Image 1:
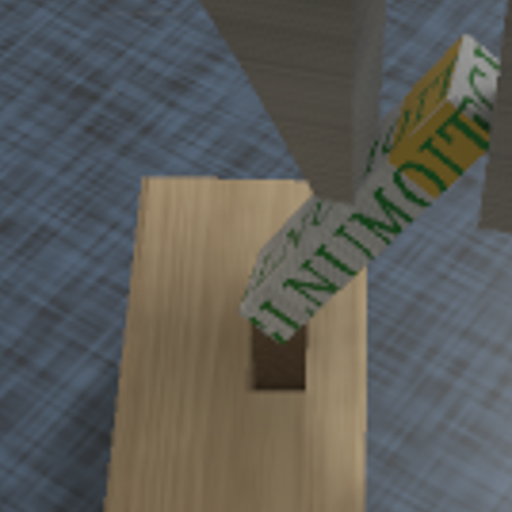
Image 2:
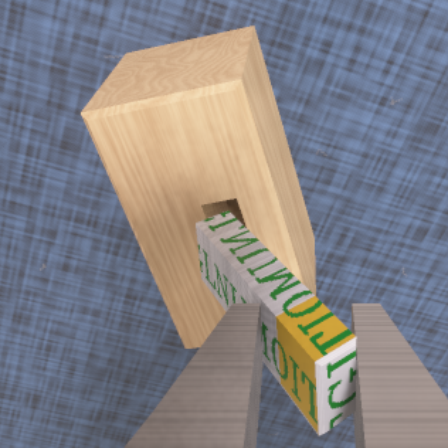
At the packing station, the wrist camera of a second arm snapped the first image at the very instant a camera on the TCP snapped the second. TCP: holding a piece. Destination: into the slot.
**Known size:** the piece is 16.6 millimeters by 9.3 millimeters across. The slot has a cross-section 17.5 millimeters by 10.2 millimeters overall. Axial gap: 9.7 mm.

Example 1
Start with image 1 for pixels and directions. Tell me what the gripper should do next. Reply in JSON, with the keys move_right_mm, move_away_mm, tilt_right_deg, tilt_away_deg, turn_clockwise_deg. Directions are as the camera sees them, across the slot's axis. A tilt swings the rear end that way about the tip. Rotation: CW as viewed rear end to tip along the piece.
{"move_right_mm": 1.3, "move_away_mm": -3.4, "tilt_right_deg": -35, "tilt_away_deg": 2, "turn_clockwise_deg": -13}
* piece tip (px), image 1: (268, 299)
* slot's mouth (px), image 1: (277, 351)
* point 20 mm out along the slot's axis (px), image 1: (275, 271)
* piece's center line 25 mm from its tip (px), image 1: (356, 210)
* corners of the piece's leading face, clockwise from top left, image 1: (260, 257), (295, 283), (277, 341), (240, 315)
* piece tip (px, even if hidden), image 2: (213, 243)
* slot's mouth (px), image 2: (227, 226)
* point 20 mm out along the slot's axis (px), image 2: (216, 282)
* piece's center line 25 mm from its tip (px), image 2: (260, 296)
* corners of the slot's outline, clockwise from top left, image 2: (201, 205), (236, 198), (253, 246), (218, 252)
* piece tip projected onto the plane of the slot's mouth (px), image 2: (219, 217)
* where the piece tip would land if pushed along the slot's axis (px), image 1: (269, 336)

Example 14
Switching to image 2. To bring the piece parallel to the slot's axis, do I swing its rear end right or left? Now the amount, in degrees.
31° left

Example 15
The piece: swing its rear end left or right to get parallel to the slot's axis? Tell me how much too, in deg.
31° left

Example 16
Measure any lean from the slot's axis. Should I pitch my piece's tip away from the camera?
No.

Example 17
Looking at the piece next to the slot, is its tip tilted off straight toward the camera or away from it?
Its tip is tilted off away from the camera.
